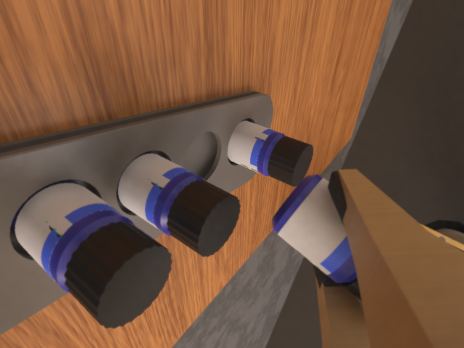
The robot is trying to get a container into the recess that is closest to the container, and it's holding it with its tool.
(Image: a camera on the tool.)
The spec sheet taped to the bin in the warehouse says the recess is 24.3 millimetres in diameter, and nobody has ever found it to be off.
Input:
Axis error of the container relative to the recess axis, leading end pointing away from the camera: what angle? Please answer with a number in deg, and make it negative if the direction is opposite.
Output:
-13
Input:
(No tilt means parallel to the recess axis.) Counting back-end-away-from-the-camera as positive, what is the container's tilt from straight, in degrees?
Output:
13 degrees
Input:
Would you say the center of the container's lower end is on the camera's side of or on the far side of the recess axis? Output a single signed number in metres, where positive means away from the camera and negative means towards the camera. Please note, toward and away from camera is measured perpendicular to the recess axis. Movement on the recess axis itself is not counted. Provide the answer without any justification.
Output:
-0.0165
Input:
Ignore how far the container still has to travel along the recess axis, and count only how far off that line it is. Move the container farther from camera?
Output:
Yes
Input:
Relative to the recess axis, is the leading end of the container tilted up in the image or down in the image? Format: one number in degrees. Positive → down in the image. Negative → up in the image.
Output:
-13
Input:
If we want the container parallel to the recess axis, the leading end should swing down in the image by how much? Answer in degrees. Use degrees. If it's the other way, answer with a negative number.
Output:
13
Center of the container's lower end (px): (289, 198)
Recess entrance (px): (203, 159)
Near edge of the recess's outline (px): (186, 151)
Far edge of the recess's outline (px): (217, 165)
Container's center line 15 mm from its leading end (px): (332, 231)
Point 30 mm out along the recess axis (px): (264, 187)
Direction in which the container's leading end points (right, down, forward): [-0.75, -0.61, 0.26]
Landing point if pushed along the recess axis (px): (180, 147)
